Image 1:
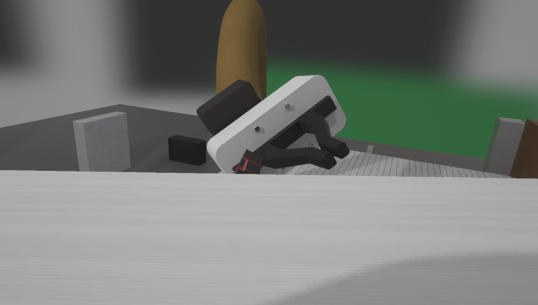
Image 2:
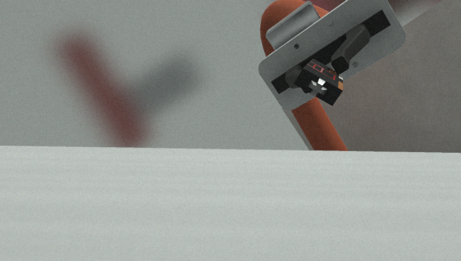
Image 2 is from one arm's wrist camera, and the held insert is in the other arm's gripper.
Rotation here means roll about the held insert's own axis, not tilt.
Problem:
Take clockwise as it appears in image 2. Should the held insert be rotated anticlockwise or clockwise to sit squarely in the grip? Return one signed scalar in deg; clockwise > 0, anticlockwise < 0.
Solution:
27.6
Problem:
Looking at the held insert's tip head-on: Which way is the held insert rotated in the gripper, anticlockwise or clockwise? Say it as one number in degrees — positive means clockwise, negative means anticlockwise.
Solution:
-27.6
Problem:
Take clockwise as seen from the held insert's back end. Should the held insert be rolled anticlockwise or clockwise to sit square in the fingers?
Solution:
Anticlockwise
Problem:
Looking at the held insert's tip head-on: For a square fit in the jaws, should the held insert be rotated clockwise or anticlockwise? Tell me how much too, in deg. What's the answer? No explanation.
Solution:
27.6 deg clockwise
